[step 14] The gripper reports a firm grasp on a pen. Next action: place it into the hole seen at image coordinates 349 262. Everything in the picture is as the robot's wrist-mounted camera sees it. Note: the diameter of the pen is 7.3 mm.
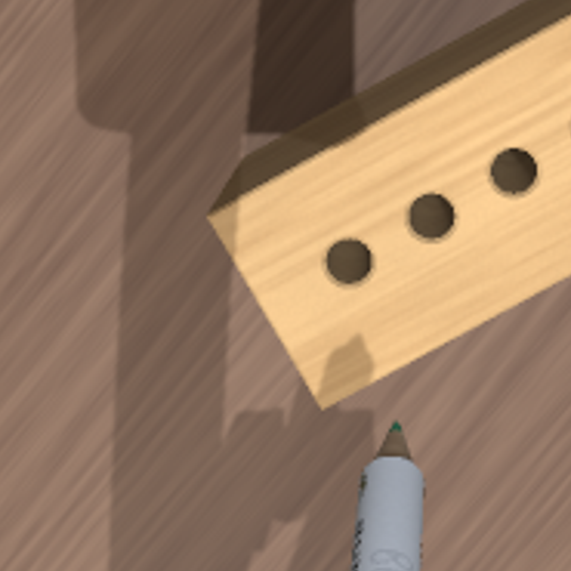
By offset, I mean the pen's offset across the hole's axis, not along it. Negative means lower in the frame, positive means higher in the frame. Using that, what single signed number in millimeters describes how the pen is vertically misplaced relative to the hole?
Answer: +1.0 mm

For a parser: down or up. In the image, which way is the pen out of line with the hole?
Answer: up

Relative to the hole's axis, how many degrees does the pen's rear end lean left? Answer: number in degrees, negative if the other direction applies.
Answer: +1

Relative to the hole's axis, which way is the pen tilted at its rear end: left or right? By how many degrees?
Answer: left, 1°

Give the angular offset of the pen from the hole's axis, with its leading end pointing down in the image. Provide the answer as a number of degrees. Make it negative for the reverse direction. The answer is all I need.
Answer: -14

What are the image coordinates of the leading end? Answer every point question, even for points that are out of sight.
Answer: (396, 423)

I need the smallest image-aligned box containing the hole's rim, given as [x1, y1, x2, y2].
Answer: [326, 239, 372, 284]

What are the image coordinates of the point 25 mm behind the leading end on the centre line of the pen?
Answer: (386, 551)

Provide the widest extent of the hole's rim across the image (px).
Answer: 47 px

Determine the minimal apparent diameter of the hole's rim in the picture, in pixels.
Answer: 45 px

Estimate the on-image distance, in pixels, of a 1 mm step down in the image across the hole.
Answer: 5.9

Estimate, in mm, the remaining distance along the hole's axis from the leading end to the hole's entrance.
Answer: Unclear when looking along the axis: probably 59 to 90 mm. A side view would help.

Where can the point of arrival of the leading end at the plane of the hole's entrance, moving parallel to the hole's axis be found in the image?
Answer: (410, 255)
